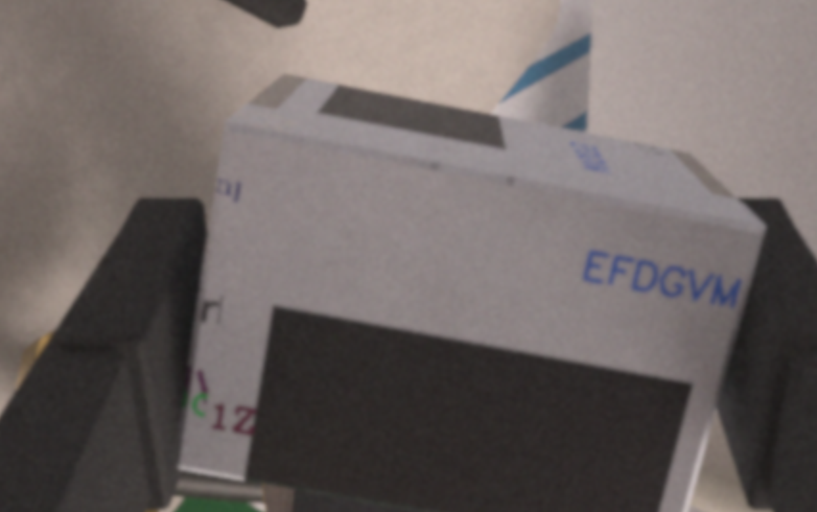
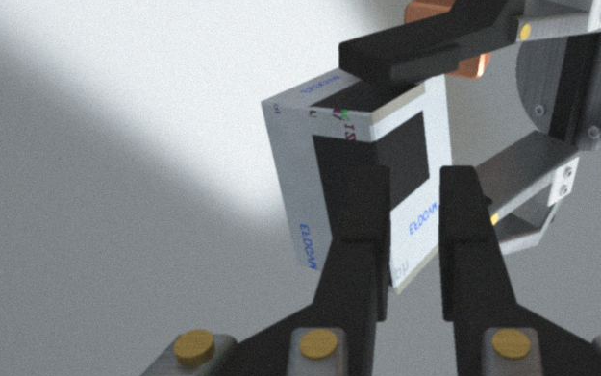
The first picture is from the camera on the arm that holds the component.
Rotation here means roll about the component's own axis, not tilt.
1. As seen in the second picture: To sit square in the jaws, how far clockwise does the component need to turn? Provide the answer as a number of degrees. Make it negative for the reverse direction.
11

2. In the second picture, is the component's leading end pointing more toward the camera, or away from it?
Toward
